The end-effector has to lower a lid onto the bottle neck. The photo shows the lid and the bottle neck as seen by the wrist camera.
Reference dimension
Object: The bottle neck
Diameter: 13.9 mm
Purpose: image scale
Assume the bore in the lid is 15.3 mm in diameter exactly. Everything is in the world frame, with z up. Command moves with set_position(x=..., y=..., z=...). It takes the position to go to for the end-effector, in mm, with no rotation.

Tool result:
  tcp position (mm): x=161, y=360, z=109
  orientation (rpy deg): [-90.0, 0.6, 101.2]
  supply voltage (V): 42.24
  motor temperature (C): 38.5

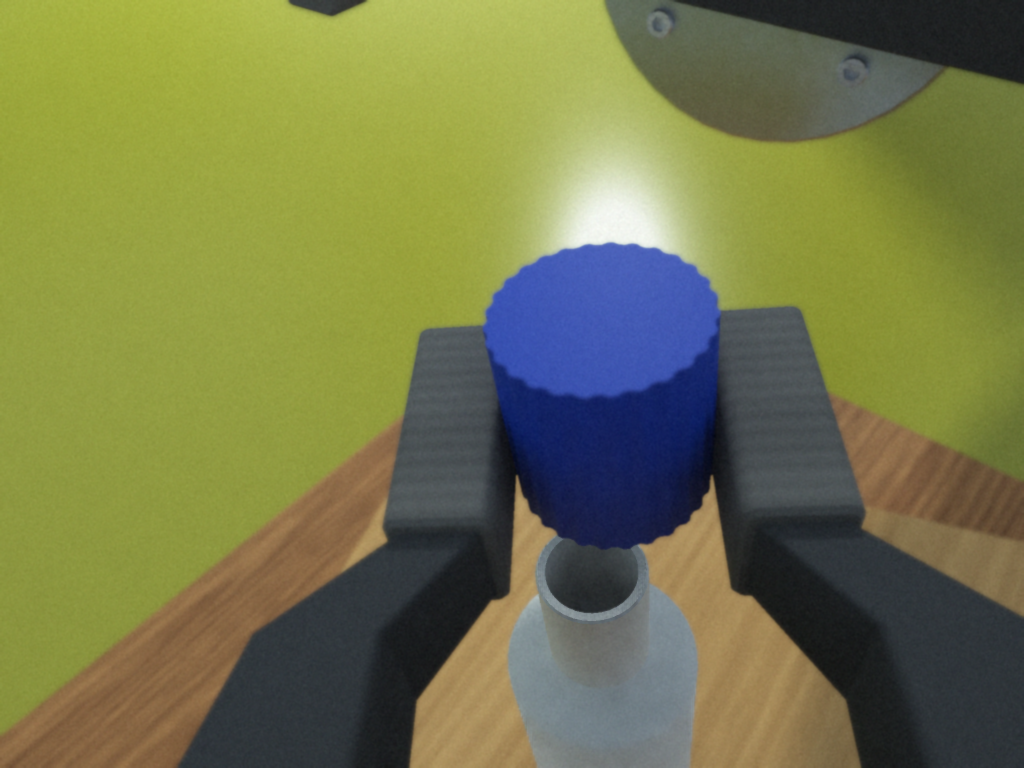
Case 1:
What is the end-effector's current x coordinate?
161 mm
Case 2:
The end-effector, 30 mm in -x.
set_position(x=131, y=360, z=109)
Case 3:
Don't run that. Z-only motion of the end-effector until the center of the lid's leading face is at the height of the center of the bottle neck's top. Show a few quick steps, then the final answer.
Now at x=161, y=360, z=109
Move by x=0, y=0, z=-19
x: 161 + 0 = 161
y: 360 + 0 = 360
z: 109 - 19 = 90
Final answer: set_position(x=161, y=360, z=90)
